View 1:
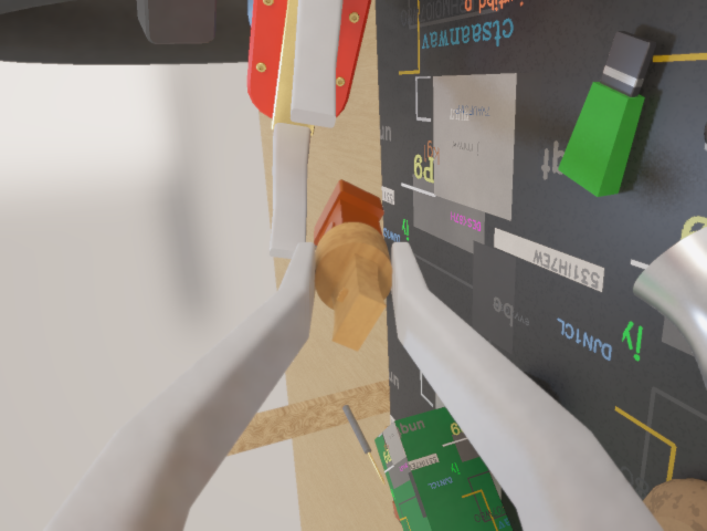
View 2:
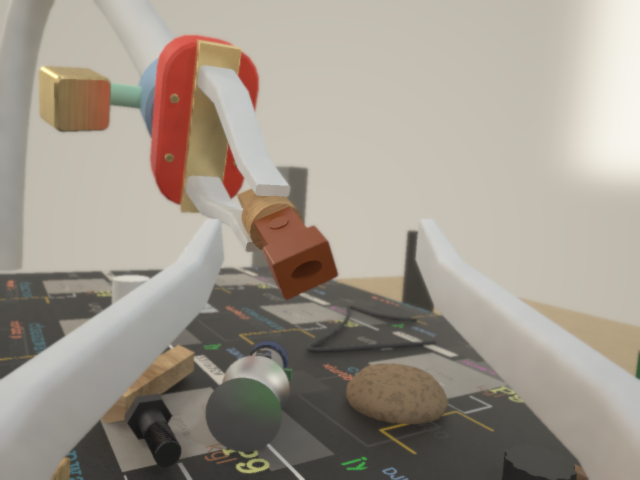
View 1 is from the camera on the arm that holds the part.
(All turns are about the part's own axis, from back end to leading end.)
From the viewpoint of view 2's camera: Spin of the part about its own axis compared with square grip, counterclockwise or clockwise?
Counterclockwise
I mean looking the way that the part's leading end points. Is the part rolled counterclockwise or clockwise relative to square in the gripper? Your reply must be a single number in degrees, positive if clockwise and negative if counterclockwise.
27.6
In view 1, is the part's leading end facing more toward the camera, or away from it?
Away
